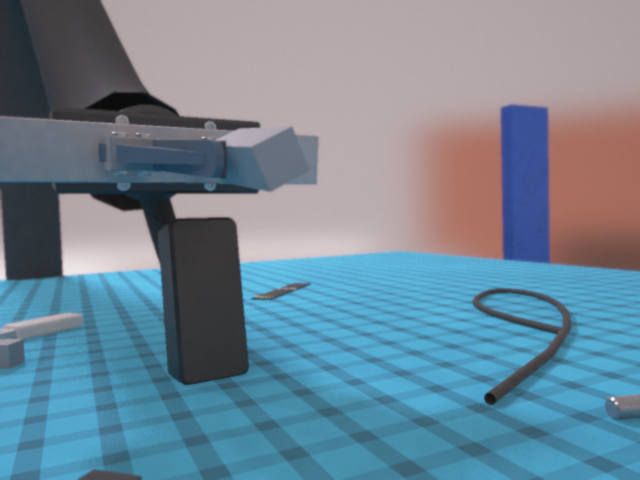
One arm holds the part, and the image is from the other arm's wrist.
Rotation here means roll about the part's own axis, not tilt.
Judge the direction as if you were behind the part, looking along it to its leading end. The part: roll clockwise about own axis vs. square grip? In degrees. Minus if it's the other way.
+27
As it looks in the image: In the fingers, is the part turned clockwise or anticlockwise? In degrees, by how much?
Anticlockwise, 27°
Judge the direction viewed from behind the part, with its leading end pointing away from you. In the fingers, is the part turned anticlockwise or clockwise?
Clockwise
